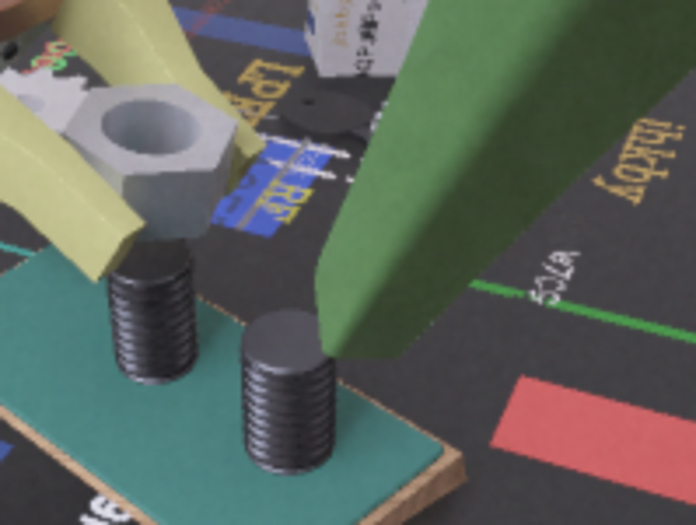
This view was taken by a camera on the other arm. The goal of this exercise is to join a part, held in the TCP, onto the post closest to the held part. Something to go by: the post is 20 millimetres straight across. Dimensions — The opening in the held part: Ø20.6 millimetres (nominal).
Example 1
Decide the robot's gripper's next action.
Swing the part's back end 10° left, pivoting on its leading end. Then push it straight on.
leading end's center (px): (141, 195)
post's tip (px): (148, 255)
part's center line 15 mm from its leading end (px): (149, 135)
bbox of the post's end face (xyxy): [107, 229, 189, 281]
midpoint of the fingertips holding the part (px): (182, 212)

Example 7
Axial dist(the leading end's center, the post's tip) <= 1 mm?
no
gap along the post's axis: 16.3 mm
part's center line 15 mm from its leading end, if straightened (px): (136, 136)
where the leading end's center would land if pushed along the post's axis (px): (147, 255)
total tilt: 10°
